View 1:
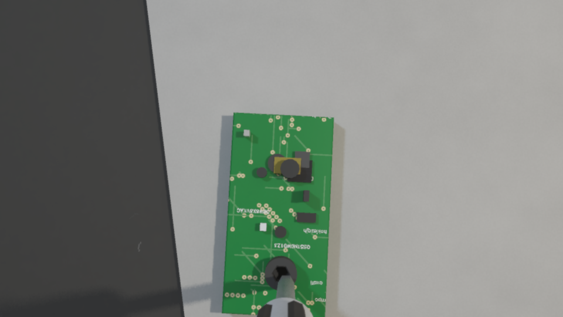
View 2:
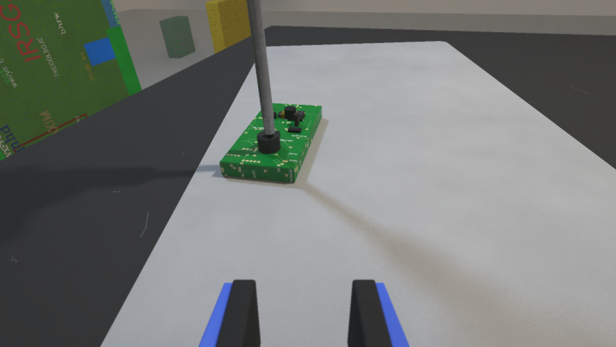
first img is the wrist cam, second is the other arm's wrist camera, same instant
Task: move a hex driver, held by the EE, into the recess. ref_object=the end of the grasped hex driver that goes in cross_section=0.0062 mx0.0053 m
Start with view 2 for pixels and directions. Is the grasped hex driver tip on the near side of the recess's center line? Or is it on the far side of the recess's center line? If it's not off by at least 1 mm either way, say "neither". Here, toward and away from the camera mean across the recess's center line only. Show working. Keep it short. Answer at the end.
Tip at (269, 132), recess at (268, 135)
Gap along the axis ≈ 2.9 mm
Pushed straight in, it lands at (270, 137)
Its miss has a component of 2.8 px to the near side
Scale that way ≈ 0.85 px/mm
Offset = 2.8 / 0.85 = 3.3 mm
=> Near side

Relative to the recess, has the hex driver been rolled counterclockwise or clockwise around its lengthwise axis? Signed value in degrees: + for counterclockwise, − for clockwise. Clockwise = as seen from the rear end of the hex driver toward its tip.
+3

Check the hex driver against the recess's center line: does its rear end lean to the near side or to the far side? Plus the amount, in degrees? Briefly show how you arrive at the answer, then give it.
If it were straight, the hex driver would be seen about 63° from end-on
It's seen about 63° from end-on
Its rear end leans 63 - 63 = 0°
=> 0 degrees

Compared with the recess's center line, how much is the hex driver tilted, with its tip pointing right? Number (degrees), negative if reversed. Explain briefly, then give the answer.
Tip at (269, 132)
50 mm back along its center line: (257, 34)
If it were straight, that would be at (259, 34)
The difference has a component of 1.3 px left
At about 2.21 px/mm, that's 1.3 / 2.21 = 0.6 mm
Its rear end leans asin(0.6 / 50) = 1° that way, so its tip points right
=> +1

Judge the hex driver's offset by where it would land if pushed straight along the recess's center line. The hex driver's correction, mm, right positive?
-1.1 mm
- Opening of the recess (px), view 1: (280, 274)
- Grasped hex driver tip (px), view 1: (286, 282)
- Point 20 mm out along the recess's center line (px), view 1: (280, 281)
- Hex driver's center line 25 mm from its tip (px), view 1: (285, 293)
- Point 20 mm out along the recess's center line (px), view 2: (264, 100)
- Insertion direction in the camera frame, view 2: [0.04, 0.82, 0.57]
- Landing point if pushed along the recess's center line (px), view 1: (286, 281)
